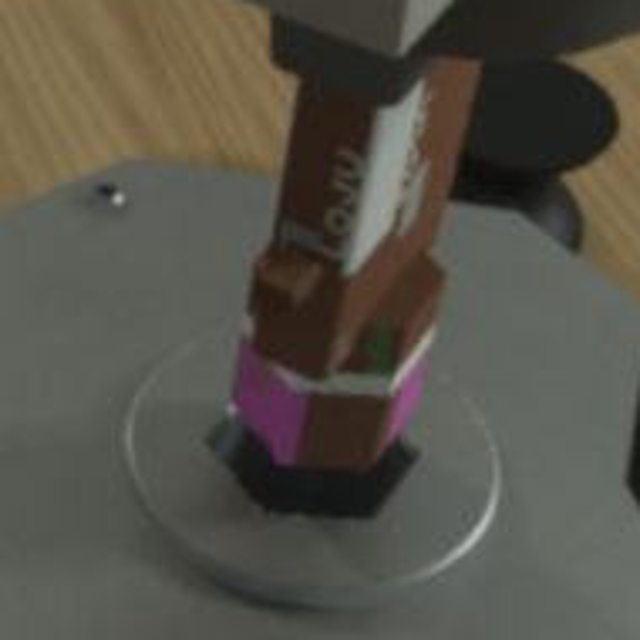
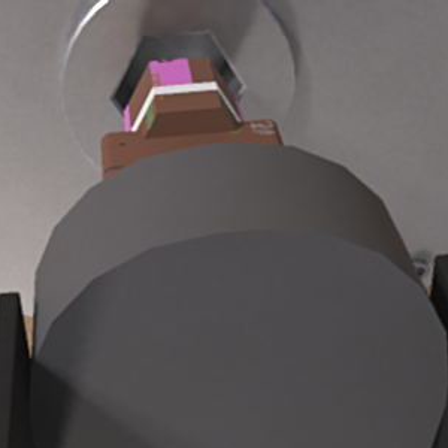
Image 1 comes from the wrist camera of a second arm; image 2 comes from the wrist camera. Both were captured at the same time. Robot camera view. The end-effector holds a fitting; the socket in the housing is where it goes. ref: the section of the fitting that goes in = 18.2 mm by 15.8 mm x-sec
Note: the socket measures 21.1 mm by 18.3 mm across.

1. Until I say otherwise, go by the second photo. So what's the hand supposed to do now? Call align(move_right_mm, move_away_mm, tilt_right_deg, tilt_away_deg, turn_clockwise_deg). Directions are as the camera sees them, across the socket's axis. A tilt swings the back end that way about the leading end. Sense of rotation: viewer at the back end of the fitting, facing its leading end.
align(0.0, 0.0, 0, 0, 0)
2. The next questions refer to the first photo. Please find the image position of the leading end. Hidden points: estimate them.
(319, 413)
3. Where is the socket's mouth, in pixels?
(312, 447)
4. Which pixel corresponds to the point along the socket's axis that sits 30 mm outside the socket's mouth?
(360, 220)
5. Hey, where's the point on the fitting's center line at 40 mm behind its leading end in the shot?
(389, 86)
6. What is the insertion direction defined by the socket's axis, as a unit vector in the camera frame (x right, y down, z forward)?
[-0.03, 0.70, 0.72]
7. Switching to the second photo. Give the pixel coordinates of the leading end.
(180, 105)
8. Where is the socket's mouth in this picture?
(178, 92)
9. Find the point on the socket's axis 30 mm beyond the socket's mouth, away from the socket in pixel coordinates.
(195, 180)
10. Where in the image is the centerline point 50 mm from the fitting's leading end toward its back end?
(213, 276)
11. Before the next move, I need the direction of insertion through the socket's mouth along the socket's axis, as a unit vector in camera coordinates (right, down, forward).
[-0.07, -0.64, 0.77]
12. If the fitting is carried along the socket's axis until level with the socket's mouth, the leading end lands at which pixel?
(178, 92)
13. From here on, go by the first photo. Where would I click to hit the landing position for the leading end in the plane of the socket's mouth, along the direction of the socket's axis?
(312, 447)
